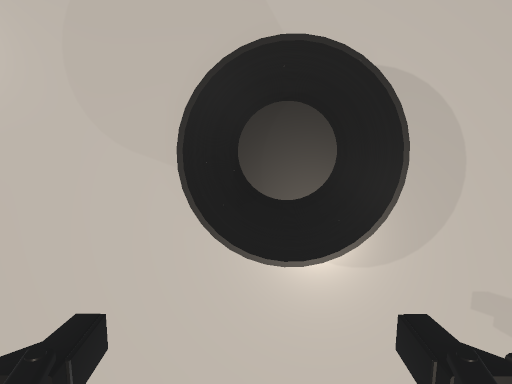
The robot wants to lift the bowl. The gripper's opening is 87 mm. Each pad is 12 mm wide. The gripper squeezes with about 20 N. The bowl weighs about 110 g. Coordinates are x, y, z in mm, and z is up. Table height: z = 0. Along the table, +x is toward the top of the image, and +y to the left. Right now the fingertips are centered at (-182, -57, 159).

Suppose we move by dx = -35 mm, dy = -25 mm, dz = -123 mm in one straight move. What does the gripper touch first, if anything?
Nothing
